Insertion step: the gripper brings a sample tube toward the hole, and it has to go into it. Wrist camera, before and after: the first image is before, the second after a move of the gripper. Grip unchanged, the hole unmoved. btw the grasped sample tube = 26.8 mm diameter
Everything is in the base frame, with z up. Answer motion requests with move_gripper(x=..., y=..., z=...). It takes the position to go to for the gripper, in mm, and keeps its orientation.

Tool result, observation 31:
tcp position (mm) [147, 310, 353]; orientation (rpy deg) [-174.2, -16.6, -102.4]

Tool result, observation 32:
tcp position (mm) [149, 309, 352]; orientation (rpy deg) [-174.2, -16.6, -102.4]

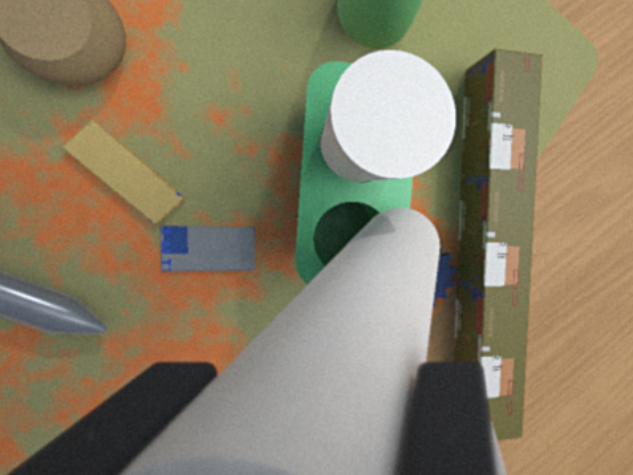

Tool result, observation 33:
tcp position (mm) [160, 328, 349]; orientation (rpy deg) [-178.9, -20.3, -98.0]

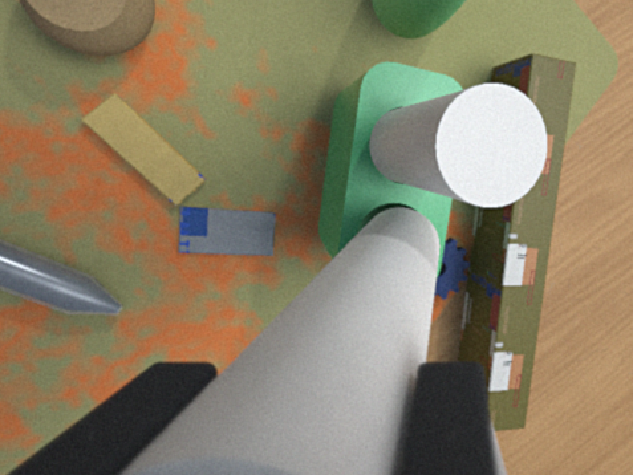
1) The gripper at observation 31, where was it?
[147, 310, 353]
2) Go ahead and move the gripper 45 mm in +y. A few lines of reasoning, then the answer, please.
Now at [160, 328, 349]
Move by [0, 45, 0]
x: 160 + 0 = 160
y: 328 + 45 = 373
z: 349 + 0 = 349
Answer: move_gripper(x=160, y=373, z=349)
